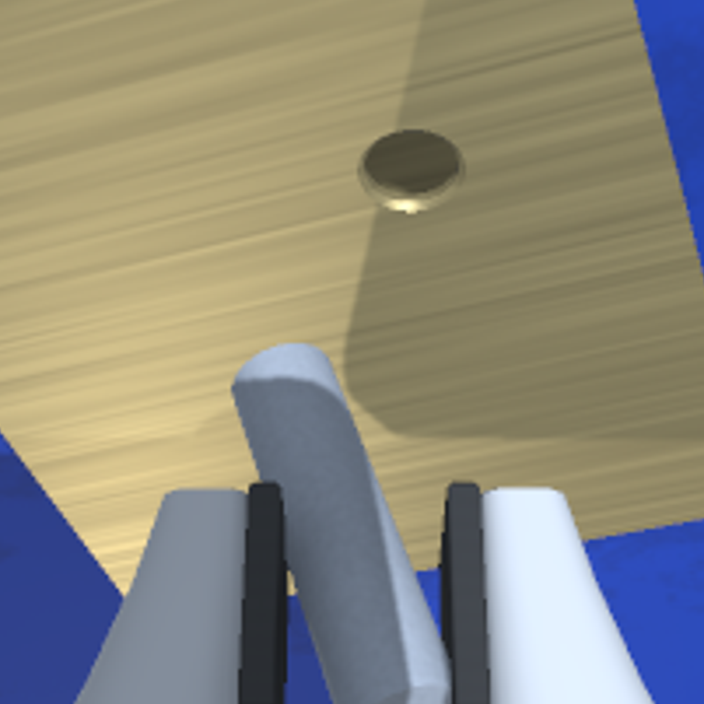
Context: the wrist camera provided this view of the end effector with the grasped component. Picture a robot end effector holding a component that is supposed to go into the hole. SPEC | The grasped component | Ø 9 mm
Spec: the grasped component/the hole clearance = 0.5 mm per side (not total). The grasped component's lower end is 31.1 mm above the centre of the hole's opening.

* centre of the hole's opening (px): (411, 171)
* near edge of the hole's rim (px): (413, 134)
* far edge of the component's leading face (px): (282, 413)
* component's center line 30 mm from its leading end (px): (392, 683)
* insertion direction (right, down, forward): [0.00, -0.64, 0.77]
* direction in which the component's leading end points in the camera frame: [-0.31, -0.61, 0.73]
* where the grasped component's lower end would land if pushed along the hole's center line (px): (295, 149)
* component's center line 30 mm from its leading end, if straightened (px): (262, 700)

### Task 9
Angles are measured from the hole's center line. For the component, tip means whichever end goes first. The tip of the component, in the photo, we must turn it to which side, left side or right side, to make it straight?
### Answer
right

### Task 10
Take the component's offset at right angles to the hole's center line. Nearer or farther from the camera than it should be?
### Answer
nearer

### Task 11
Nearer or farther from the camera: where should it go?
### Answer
farther
